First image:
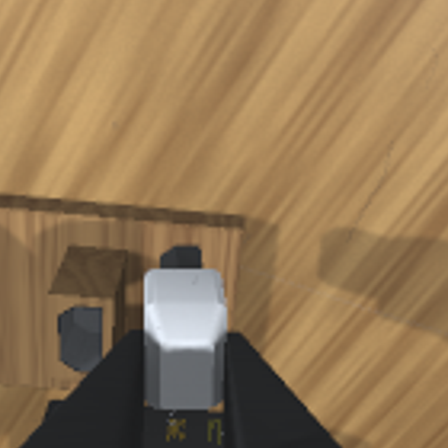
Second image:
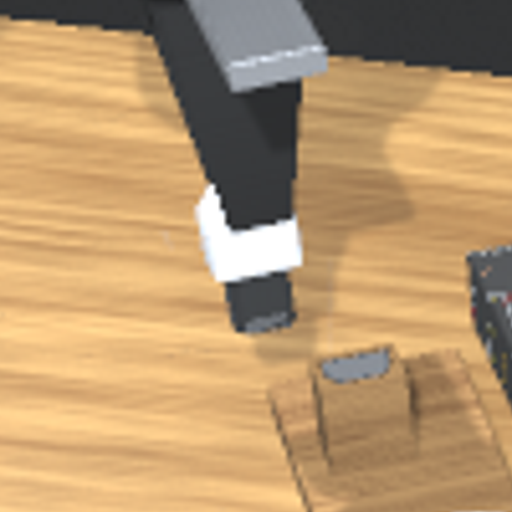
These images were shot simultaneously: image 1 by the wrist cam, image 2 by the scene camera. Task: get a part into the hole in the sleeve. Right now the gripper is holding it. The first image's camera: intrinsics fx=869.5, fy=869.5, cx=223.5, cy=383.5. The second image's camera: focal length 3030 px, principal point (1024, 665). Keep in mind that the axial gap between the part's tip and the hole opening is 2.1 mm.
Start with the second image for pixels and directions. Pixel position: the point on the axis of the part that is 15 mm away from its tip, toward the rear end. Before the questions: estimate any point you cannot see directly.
(255, 266)

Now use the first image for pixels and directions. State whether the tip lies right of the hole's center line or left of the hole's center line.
right

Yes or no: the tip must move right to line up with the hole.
no

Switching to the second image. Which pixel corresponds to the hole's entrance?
(357, 367)

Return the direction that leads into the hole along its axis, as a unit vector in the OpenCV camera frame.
[-0.05, 0.72, 0.70]

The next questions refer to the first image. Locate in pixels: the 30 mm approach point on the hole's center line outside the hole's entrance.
(52, 425)

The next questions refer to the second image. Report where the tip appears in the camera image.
(265, 323)

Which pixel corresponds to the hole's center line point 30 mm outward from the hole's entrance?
(343, 258)

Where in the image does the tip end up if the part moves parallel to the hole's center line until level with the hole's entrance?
(266, 331)

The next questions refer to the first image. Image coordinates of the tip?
(179, 278)

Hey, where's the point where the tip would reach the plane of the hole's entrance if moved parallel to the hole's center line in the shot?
(180, 274)

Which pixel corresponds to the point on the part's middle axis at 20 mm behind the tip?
(183, 329)

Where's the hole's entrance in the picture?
(80, 339)

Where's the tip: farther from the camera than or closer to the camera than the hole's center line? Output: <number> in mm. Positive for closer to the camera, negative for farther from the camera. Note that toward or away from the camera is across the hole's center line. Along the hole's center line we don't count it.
+19.5

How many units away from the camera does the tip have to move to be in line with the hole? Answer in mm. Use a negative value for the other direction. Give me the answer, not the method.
+19.5
